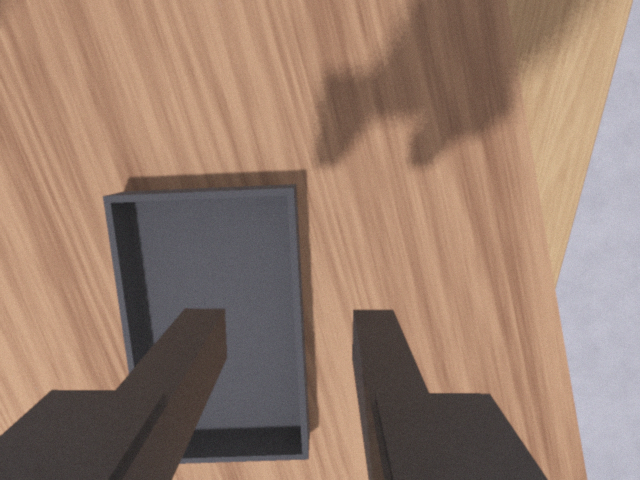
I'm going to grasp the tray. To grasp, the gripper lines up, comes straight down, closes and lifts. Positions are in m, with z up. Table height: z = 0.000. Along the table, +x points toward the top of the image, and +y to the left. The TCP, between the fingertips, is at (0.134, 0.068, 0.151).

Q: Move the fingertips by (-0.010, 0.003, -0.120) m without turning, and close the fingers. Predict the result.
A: The fingers miss it, and close on air.

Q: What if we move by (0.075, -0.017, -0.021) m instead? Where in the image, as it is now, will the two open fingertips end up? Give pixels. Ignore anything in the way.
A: (284, 89) and (405, 89)

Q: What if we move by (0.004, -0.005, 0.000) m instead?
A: (243, 320) and (369, 321)

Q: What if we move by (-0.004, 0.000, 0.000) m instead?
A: (227, 344) and (352, 345)
